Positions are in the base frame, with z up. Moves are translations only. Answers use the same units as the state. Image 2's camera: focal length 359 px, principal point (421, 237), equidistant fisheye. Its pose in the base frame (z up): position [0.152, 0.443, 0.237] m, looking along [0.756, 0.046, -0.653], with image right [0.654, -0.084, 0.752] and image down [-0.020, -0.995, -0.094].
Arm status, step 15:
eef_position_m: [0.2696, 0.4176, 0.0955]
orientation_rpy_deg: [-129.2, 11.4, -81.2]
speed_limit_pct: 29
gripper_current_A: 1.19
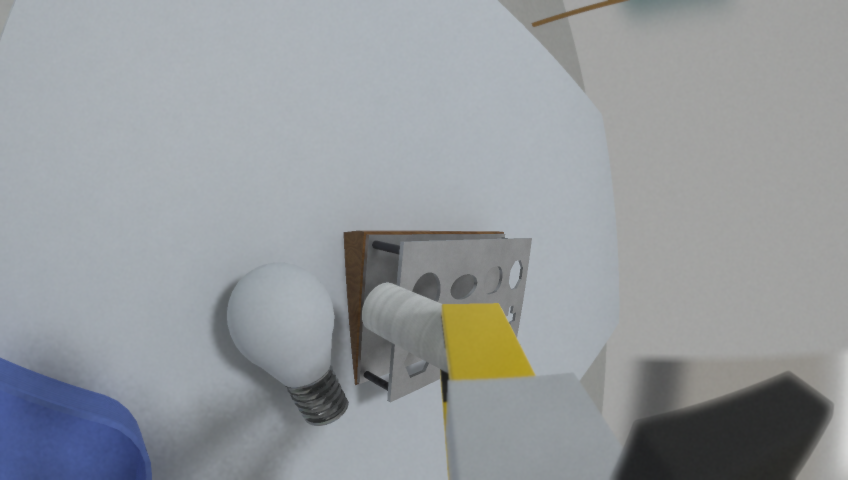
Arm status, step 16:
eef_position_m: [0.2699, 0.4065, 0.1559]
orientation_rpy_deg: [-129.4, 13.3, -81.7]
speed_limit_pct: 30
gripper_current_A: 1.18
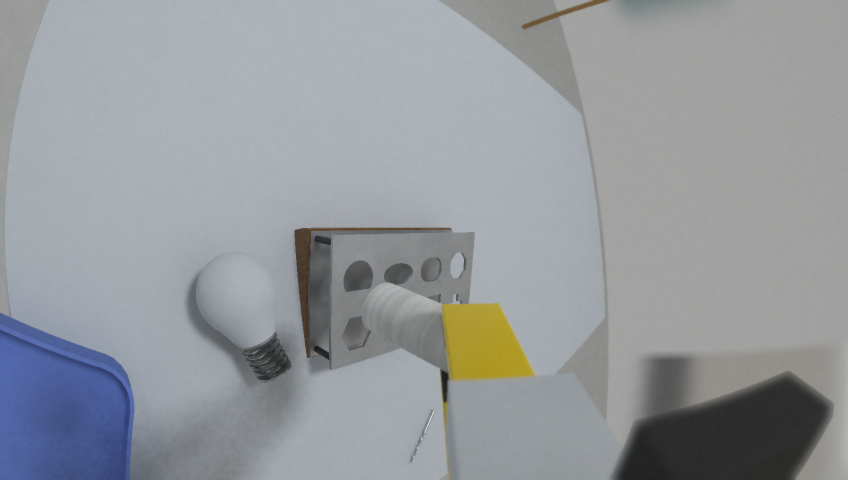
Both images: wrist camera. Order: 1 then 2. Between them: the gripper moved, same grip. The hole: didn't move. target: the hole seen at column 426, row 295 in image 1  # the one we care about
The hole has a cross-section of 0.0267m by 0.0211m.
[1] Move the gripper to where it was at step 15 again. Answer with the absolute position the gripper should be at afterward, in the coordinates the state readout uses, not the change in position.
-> [0.2696, 0.4176, 0.0955]
